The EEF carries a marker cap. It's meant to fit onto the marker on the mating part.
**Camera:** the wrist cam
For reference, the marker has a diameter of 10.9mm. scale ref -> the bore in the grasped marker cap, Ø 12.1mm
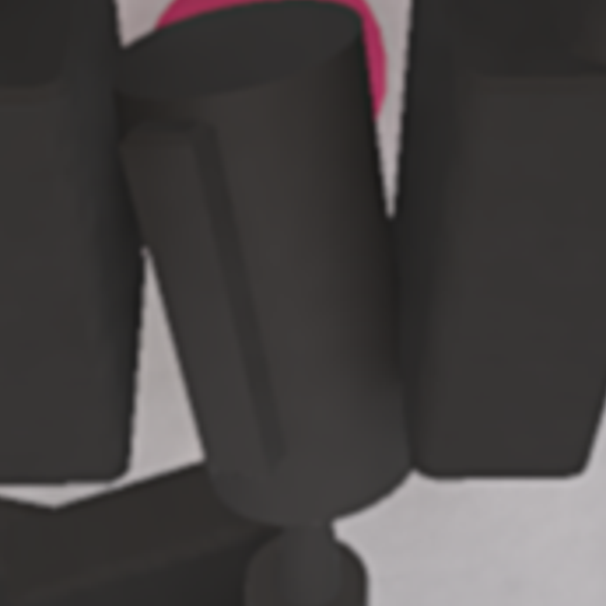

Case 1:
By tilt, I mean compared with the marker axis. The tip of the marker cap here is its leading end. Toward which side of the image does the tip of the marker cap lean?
Right
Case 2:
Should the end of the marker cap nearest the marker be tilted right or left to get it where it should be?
left
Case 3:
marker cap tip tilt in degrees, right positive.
10
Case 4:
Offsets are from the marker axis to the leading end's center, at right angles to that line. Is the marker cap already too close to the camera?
Yes
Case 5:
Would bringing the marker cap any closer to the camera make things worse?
Yes
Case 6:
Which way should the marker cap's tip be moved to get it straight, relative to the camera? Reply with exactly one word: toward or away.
away
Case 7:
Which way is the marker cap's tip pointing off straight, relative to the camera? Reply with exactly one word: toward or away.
toward
